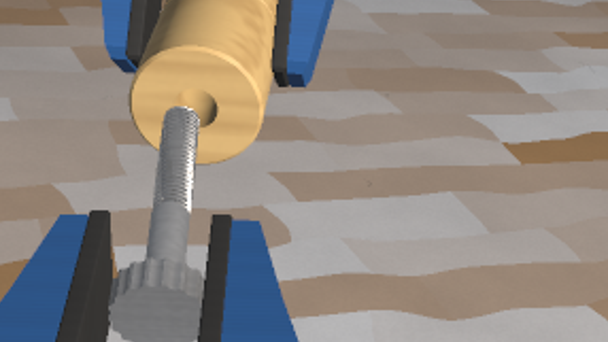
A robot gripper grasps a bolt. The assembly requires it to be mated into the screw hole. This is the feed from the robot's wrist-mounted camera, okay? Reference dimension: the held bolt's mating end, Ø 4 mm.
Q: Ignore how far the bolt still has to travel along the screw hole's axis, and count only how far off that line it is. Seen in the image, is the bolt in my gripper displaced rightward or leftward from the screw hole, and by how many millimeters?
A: Leftward, 1.1 mm
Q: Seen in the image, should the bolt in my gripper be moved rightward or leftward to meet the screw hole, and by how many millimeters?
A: Rightward, 1.1 mm
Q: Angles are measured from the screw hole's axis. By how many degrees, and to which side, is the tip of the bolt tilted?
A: 8° to the left
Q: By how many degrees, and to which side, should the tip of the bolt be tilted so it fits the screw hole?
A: 8° to the right
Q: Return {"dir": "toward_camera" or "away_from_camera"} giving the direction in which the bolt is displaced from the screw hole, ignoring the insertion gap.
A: {"dir": "toward_camera"}
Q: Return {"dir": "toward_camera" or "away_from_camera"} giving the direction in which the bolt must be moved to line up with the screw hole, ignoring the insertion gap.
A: {"dir": "away_from_camera"}
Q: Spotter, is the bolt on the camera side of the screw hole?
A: Yes
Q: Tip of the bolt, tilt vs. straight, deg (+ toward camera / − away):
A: 11°
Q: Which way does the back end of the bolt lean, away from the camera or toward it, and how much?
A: Away from the camera, 11 degrees.
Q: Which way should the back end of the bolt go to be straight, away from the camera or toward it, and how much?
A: Toward the camera, 11 degrees.
